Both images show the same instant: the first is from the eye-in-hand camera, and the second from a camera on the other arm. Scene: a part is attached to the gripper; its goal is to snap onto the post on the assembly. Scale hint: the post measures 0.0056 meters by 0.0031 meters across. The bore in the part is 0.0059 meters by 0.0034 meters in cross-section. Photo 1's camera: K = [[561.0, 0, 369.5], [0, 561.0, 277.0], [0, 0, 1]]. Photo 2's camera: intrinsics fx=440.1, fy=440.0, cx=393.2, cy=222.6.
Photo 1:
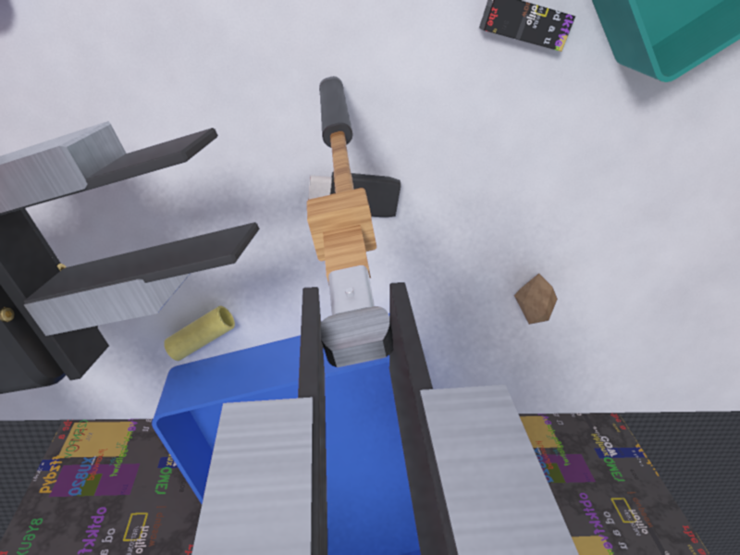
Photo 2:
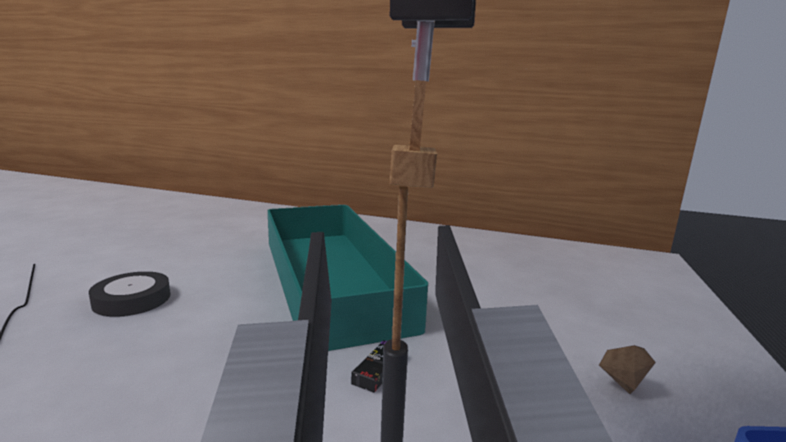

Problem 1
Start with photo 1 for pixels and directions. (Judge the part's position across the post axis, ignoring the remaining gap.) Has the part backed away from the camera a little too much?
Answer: Yes

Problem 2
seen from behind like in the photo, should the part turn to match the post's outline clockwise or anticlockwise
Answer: anticlockwise

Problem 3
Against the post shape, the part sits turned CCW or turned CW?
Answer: CW

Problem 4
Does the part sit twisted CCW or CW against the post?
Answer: It sits twisted 4° CW.

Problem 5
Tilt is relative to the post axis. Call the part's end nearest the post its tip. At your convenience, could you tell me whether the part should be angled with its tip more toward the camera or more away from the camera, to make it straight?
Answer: Away

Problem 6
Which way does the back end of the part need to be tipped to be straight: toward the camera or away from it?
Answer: The back end needs to be tipped toward the camera.

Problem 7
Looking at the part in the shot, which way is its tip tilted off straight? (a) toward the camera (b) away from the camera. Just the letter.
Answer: a

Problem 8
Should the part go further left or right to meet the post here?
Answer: right

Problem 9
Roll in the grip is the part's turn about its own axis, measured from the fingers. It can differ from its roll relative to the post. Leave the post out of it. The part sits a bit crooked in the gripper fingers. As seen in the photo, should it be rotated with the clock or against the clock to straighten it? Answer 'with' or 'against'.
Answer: with

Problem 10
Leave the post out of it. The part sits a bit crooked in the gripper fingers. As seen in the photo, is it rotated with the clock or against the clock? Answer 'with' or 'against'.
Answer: against

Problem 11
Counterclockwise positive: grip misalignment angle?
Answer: +10°
